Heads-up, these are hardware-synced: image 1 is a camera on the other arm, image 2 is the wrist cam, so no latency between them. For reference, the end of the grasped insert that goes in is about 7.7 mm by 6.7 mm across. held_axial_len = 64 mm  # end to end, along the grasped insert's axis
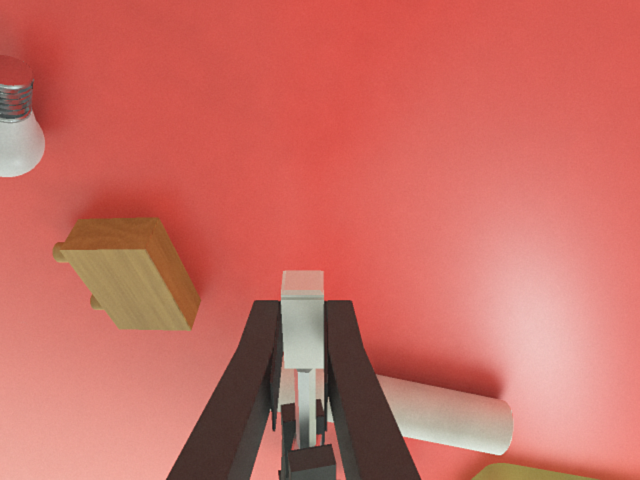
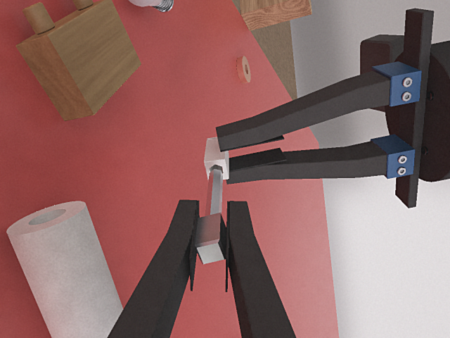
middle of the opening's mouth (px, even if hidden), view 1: (304, 356)
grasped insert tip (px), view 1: (304, 365)
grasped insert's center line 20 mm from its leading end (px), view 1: (305, 403)
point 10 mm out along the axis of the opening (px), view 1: (304, 376)
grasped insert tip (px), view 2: (216, 174)
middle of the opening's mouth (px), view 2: (216, 170)
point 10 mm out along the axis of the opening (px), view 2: (215, 179)
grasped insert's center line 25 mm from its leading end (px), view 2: (214, 199)
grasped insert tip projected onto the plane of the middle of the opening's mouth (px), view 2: (216, 170)
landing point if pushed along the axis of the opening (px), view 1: (304, 356)
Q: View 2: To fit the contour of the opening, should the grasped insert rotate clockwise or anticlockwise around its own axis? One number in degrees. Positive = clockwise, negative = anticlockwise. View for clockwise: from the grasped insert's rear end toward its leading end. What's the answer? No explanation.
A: 7
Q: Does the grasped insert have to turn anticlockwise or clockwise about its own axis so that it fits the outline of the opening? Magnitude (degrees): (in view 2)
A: 7° clockwise
